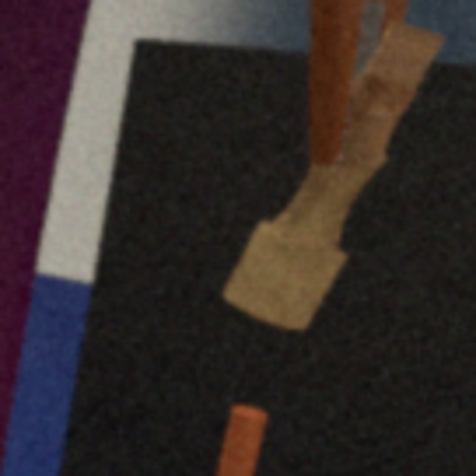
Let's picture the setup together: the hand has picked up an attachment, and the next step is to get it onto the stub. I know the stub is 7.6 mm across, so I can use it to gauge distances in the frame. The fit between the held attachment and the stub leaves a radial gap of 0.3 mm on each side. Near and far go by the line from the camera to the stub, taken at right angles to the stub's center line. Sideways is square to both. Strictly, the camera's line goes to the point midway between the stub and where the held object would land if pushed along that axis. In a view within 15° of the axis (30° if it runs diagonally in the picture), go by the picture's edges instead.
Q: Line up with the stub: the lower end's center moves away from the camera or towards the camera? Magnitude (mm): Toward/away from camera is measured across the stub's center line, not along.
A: Hard to tell from this view: probably between 3.0 mm away and 14.0 mm away. I'd look again from closer, or from another side.
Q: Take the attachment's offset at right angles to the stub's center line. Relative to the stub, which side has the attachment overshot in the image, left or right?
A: Left
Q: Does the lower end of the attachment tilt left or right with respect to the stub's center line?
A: left
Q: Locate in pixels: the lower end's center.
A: (263, 310)
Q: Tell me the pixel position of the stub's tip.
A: (249, 412)
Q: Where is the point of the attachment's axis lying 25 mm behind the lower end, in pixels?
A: (317, 211)
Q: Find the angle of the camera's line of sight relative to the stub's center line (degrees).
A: 71.2
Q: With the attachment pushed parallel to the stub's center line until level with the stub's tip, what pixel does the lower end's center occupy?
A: (238, 417)
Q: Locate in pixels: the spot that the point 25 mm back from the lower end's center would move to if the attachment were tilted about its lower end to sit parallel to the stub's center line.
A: (288, 204)
